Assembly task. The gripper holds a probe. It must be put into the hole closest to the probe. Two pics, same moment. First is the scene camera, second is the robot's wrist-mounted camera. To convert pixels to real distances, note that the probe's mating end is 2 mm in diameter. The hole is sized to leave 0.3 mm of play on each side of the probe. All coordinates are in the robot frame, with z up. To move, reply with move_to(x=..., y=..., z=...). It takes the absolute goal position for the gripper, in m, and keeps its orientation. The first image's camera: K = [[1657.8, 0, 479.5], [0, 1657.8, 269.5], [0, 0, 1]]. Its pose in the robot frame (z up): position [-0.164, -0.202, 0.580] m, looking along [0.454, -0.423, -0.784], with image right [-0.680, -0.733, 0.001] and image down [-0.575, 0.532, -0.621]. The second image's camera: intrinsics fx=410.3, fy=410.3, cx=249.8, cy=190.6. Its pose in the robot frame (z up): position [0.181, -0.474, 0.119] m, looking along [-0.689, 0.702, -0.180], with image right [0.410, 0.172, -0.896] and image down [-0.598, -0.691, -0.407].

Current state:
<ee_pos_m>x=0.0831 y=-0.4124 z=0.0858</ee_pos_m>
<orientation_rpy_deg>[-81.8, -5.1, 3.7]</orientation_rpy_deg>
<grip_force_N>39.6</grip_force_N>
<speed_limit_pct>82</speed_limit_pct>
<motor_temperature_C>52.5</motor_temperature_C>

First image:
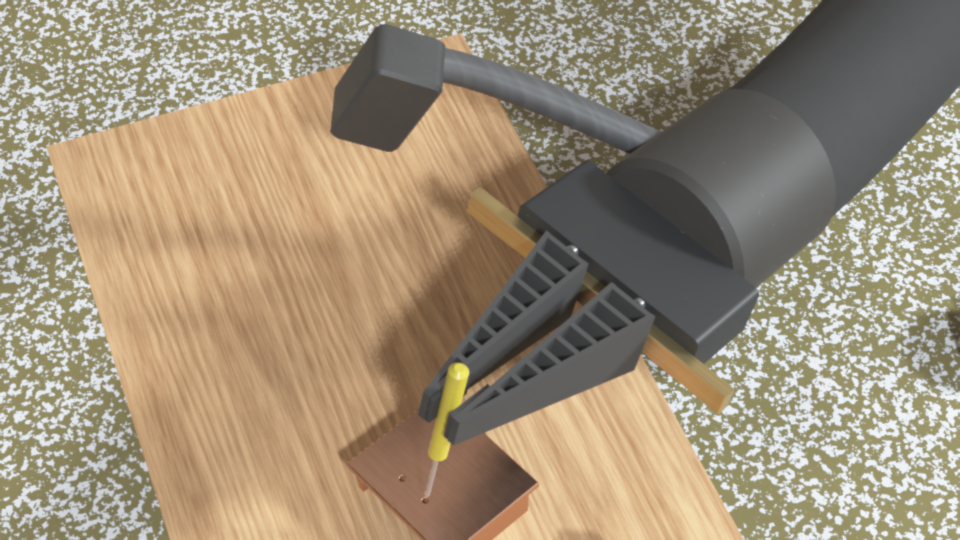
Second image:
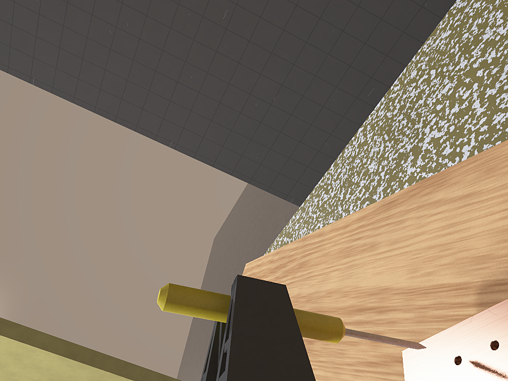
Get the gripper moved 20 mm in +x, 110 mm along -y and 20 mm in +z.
move_to(x=0.1031, y=-0.5224, z=0.1058)
